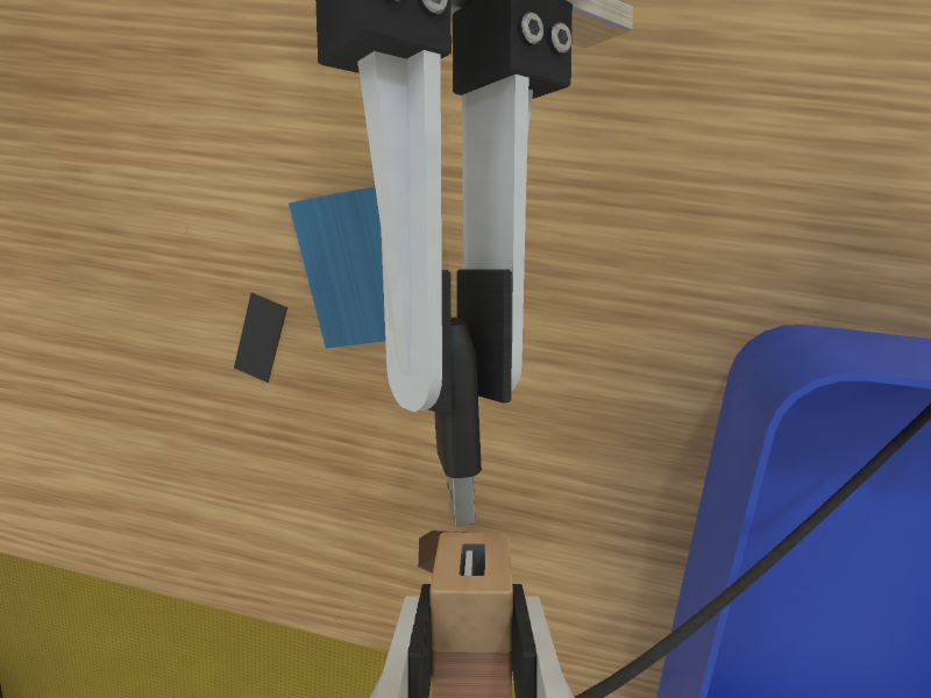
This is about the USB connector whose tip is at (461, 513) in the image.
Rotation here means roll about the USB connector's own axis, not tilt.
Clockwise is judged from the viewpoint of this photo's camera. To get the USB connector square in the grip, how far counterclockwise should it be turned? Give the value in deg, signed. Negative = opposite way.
27
